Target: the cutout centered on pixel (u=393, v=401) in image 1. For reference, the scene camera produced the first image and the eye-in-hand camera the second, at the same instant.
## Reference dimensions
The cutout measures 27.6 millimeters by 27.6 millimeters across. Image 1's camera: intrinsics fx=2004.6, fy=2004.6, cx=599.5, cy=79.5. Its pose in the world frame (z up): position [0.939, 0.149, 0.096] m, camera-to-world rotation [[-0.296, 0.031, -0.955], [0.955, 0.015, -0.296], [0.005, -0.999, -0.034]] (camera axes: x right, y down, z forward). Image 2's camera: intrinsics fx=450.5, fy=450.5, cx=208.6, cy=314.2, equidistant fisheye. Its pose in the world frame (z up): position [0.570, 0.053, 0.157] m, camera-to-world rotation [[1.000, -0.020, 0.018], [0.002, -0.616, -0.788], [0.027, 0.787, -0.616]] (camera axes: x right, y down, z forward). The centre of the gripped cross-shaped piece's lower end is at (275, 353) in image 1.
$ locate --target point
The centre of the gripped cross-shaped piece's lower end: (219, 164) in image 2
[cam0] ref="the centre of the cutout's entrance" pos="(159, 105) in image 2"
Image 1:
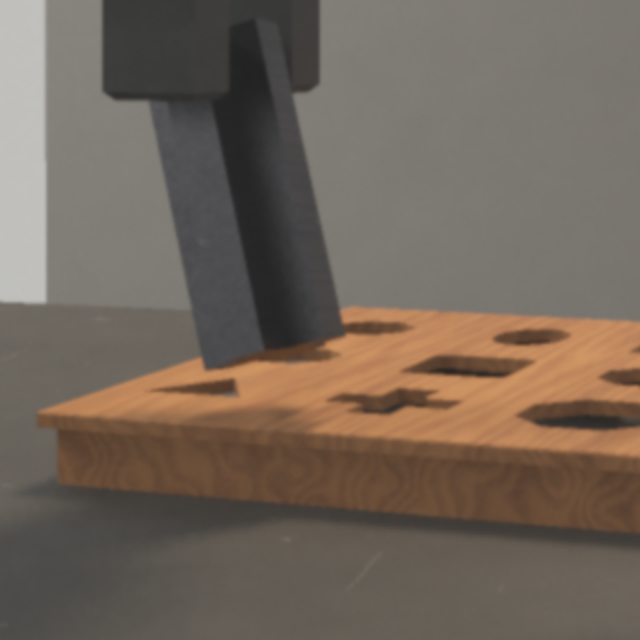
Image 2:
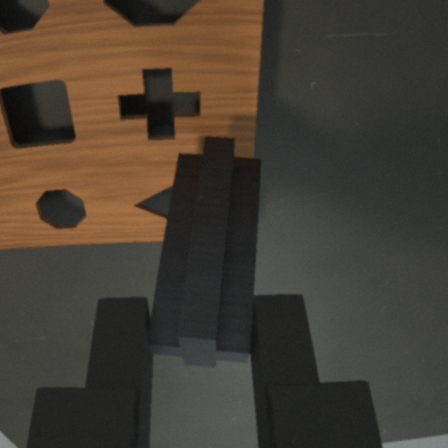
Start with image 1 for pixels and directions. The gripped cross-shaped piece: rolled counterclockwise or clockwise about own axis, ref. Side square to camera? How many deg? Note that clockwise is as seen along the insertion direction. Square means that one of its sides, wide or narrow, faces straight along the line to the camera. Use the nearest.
clockwise, 27.0 deg
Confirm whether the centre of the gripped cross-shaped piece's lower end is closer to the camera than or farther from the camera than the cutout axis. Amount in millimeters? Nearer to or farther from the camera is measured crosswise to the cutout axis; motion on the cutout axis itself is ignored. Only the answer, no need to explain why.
closer, 11.0 mm
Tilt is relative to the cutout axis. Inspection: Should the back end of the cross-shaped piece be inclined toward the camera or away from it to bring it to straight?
The back end should be inclined 13.9° toward the camera.
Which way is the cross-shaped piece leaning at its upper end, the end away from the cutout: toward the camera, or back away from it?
Back away from it
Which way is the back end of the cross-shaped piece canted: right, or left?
It's canted left.
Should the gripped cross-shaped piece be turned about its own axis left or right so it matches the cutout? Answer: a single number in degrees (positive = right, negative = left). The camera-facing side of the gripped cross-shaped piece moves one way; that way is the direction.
0.0
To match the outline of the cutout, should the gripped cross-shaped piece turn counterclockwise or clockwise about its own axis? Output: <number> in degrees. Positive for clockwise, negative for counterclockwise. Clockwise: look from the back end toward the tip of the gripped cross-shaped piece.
0.0
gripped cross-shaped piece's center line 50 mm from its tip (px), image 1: (224, 114)
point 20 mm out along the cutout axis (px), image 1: (394, 305)
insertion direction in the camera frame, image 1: [0.00, 1.00, 0.03]
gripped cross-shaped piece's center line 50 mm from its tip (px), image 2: (204, 300)
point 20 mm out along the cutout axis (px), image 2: (155, 133)
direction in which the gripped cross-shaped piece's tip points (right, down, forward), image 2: [0.10, -0.93, 0.36]
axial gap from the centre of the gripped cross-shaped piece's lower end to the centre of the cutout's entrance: 12.1 mm
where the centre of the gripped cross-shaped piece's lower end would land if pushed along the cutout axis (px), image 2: (218, 146)
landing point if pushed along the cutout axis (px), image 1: (275, 414)
